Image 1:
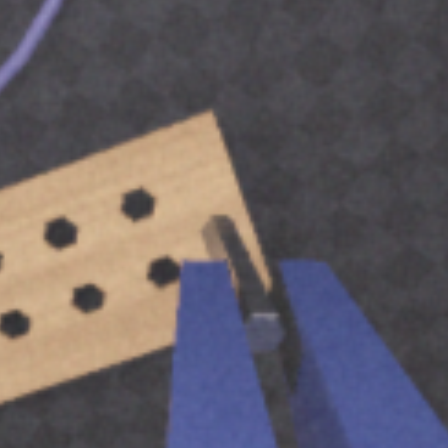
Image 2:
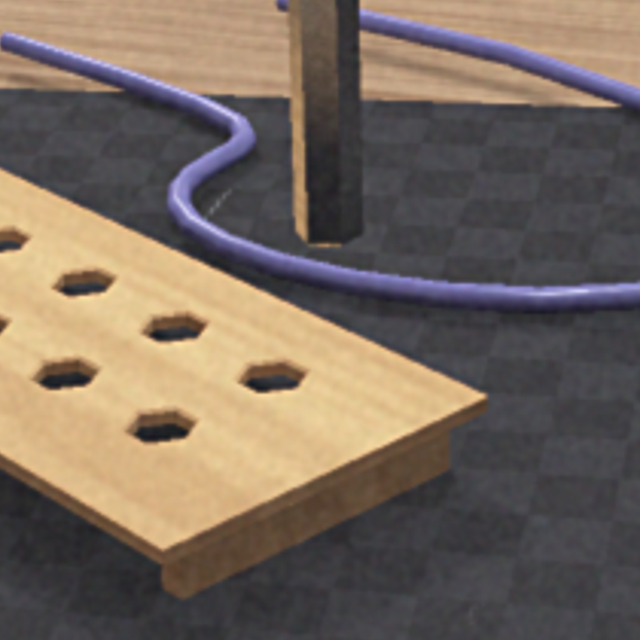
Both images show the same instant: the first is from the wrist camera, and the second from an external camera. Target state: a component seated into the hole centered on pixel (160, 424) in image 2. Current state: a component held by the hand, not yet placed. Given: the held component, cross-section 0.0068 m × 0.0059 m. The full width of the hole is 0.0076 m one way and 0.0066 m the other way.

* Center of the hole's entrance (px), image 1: (164, 273)
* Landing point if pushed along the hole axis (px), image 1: (204, 195)

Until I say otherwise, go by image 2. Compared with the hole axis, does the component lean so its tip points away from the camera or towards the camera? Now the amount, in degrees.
0°

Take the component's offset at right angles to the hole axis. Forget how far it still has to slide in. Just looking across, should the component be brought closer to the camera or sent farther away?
farther away

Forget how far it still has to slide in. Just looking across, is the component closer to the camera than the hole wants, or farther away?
closer
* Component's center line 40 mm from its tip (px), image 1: (258, 324)
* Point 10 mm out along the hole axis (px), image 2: (155, 339)
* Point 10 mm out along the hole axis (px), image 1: (168, 291)
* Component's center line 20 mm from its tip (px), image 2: (324, 45)
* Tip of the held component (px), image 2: (329, 235)
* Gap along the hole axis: 21.6 mm
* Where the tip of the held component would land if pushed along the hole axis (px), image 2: (334, 425)

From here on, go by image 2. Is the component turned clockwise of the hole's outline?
Yes.

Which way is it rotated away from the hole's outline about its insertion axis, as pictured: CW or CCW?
CW

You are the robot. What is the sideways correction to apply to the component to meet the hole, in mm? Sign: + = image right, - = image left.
-17.9 mm

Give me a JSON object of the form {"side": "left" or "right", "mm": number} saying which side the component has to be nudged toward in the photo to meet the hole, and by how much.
{"side": "left", "mm": 17.9}
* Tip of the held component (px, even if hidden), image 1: (219, 230)
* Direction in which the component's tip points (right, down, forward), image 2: [0.09, 0.87, 0.49]
